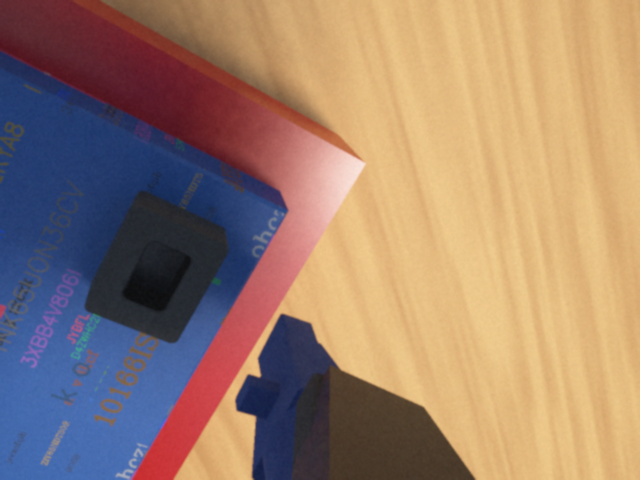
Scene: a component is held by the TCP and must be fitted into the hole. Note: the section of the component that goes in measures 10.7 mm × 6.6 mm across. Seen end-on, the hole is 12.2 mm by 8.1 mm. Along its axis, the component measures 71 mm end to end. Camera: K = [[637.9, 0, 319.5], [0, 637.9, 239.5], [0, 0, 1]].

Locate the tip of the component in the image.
x=284, y=340

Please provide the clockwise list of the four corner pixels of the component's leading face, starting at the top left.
x=280, y=312, x=310, y=323, x=287, y=366, x=257, y=357

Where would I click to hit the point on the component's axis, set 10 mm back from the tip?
x=292, y=370

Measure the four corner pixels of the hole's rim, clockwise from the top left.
x=150, y=240, x=193, y=259, x=162, y=314, x=120, y=297

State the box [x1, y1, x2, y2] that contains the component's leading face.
[257, 312, 310, 366]

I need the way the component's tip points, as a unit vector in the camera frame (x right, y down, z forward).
[-0.19, -0.38, 0.90]

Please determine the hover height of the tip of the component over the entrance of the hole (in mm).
3

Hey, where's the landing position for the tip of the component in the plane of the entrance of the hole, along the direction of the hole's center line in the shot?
x=282, y=332

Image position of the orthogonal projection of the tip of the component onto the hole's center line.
x=156, y=285

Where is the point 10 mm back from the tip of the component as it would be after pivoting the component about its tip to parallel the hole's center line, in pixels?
x=292, y=370

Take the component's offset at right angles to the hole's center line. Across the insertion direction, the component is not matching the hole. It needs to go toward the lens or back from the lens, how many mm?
Toward the lens, 14 mm.

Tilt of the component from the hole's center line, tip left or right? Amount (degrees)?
0.2° right

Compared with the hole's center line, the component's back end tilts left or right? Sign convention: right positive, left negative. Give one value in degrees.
-0.2

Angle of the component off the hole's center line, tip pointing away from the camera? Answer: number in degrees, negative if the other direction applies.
-0.2

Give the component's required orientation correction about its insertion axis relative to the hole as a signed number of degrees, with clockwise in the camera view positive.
4.1°

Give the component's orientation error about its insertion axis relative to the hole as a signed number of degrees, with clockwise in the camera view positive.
-4.1°
